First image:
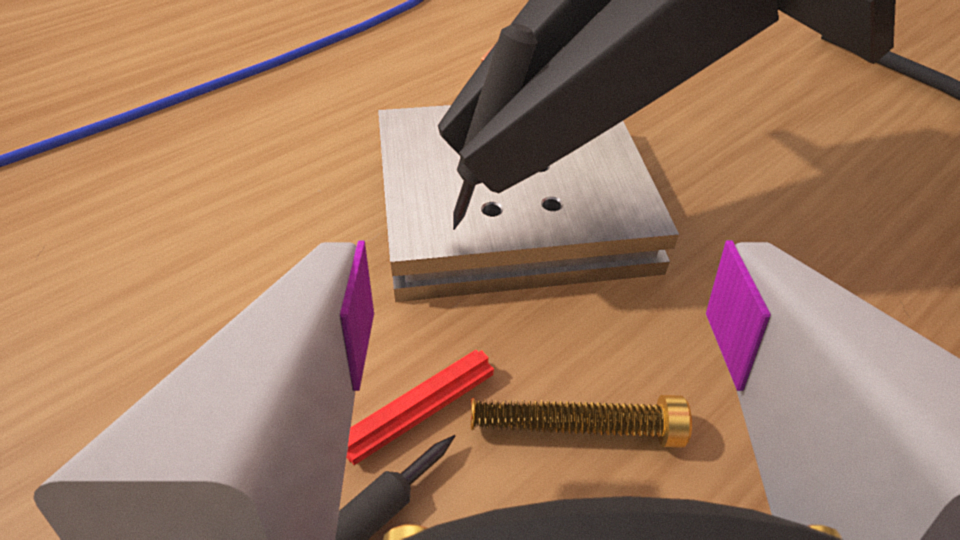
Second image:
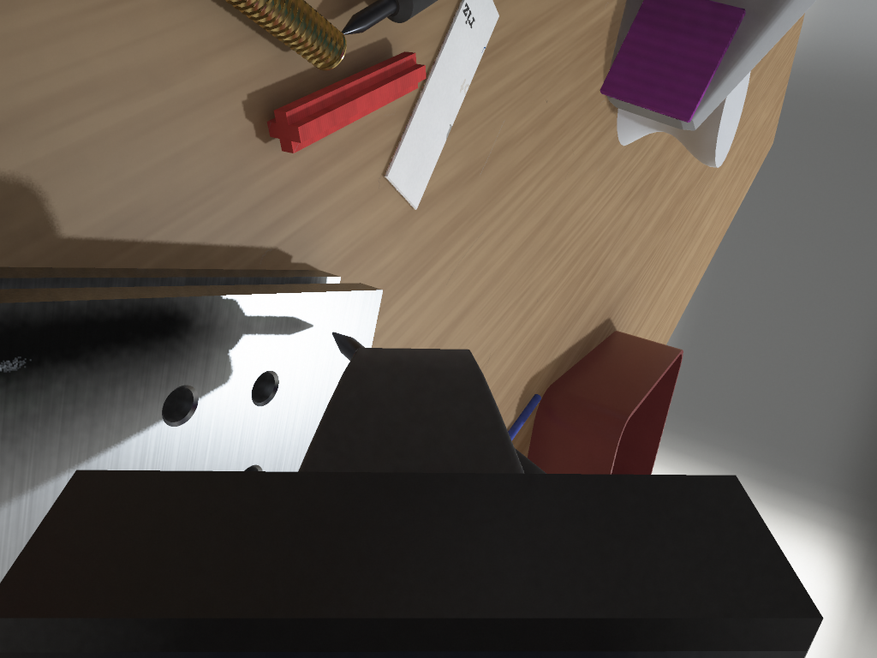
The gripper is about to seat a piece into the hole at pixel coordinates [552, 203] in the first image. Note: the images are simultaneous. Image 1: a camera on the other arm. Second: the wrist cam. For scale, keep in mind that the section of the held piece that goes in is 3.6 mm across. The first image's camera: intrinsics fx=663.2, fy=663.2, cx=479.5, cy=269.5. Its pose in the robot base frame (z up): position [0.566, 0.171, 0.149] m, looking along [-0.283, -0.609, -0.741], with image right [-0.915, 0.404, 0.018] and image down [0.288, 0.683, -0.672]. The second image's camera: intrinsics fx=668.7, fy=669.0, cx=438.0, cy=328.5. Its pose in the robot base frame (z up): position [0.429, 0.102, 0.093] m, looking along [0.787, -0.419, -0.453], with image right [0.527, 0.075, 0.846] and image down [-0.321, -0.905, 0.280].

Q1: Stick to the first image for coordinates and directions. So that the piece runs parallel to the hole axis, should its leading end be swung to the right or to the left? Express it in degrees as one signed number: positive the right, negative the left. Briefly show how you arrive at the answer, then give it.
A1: Leading end at (453, 229)
50 mm back along its center line: (511, 58)
If it were straight, that would be at (451, 68)
The difference has a component of 57.6 px to the right
At about 4.36 px/mm, that's 57.6 / 4.36 = 13.2 mm
Its rear end leans asin(13.2 / 50) = 15° that way, so its leading end points to the left
Answer: 15
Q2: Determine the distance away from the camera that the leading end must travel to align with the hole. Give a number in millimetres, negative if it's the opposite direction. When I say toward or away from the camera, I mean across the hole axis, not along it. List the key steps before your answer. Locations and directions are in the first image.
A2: The first image: leading end at (453, 229), hole at (552, 203)
The second image: leading end at (332, 333), hole at (180, 406)
Let g be the gap along the axis, d the offset away from the first image's camera, and s the offset to the right in the first image
s ≈ -27.6 mm
In the first image it looks -10.4 mm out along the axis: 0.75 g + 0.66 d + 0.06 s = -10.4
In the second image it looks -23.9 mm across the axis (down is positive): 0.95 d + 0.3 s = -23.9
Solving: g = 2.8 mm, d = -16.4 mm
Answer: 16.4
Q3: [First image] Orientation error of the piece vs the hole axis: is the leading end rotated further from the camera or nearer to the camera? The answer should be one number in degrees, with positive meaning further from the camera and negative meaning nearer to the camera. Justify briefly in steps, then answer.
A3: If it were straight, the piece would be seen about 46° from end-on
It's seen about 59° from end-on
Its rear end leans 59 - 46 = 13° further from the camera, so its leading end points nearer to the camera
Answer: -13
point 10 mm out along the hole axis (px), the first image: (555, 177)
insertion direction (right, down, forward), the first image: [-0.02, 0.67, 0.74]
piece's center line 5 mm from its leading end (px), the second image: (347, 345)
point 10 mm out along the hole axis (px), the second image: (227, 428)
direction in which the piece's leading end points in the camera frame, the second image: [-0.61, -0.43, 0.66]
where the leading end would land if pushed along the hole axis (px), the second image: (321, 328)
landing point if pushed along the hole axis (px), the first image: (453, 237)
